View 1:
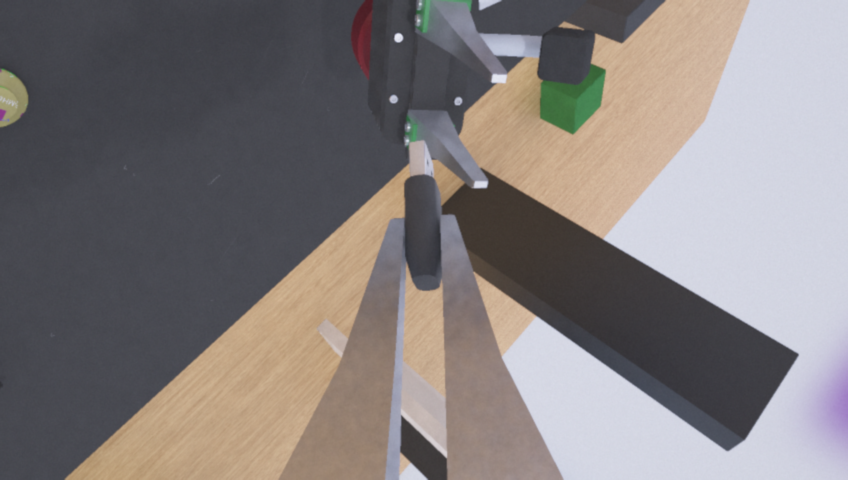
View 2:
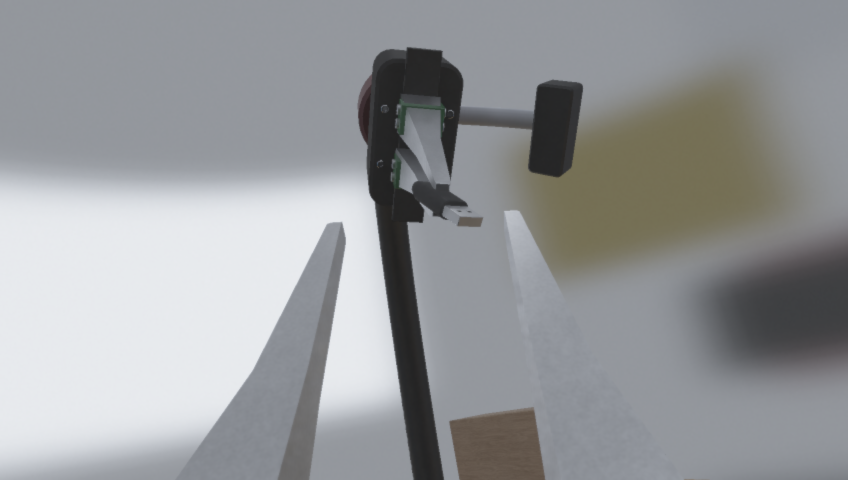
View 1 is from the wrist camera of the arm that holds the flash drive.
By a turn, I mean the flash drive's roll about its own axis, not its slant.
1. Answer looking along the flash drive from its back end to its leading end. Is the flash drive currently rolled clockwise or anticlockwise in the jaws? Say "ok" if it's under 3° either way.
Anticlockwise
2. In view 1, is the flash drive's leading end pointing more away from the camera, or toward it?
Away
